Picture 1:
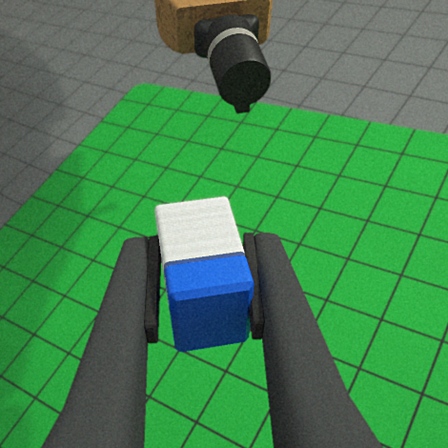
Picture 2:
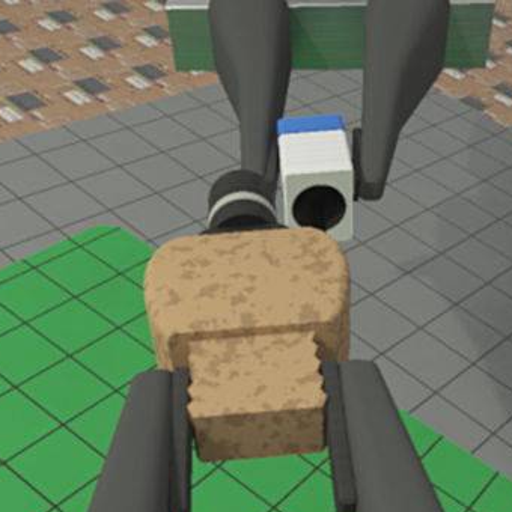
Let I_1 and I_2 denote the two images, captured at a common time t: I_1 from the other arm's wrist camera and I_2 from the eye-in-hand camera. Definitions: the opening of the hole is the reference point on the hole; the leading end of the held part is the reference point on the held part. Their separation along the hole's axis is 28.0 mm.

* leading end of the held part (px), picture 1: [245, 84]
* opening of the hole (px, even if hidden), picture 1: [193, 233]
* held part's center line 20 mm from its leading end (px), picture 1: [228, 40]
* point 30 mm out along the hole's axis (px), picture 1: [177, 161]
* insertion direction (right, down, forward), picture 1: [0.18, 0.75, -0.63]
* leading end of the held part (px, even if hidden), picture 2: [241, 199]
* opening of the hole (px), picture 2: [319, 208]
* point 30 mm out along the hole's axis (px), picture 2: [330, 282]
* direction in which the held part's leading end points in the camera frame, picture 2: [-0.08, -0.68, 0.73]
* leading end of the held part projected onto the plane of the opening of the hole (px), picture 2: [238, 132]
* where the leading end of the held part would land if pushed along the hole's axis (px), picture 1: [273, 148]

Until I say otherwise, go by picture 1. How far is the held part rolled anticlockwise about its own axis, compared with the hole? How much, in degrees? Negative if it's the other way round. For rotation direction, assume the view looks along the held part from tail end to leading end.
-1

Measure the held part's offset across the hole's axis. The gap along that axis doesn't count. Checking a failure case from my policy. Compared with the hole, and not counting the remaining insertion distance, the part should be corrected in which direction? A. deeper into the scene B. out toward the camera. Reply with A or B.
A

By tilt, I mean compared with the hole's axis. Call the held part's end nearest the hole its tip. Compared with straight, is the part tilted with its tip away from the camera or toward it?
It's tilted with its tip away from the camera.

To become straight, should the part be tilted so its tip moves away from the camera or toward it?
It should be tilted so its tip moves toward the camera.

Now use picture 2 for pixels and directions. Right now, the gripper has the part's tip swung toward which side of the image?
Left

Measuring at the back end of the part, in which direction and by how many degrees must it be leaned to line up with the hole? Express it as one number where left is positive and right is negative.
+2°

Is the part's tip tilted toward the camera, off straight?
No.
